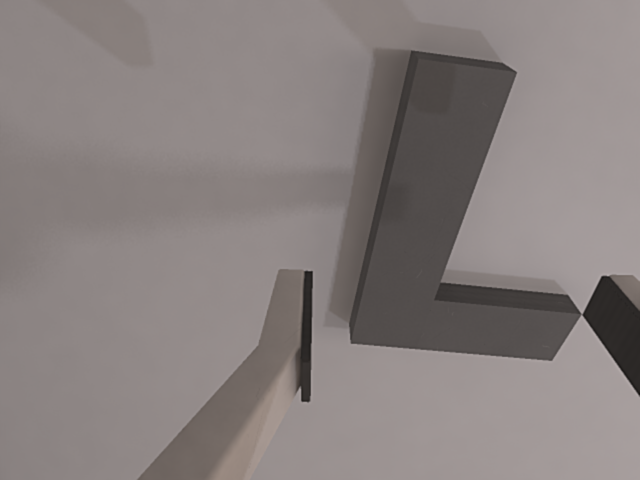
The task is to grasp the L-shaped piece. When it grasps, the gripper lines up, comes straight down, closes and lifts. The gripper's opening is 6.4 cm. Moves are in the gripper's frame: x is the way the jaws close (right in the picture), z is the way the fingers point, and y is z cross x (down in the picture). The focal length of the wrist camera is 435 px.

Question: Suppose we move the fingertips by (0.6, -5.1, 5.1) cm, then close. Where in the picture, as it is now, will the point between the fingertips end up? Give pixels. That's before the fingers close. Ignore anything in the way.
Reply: (462, 13)

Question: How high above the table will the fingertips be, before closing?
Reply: 0.5 cm

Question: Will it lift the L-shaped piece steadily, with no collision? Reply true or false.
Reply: false

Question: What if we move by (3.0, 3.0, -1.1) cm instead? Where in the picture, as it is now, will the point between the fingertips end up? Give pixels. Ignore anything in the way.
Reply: (559, 416)

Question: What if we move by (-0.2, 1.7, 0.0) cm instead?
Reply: (429, 345)

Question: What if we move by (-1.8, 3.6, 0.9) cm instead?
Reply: (359, 365)

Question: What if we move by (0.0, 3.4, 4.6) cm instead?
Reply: (401, 278)

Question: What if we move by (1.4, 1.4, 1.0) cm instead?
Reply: (485, 307)

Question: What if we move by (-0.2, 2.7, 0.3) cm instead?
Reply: (422, 361)
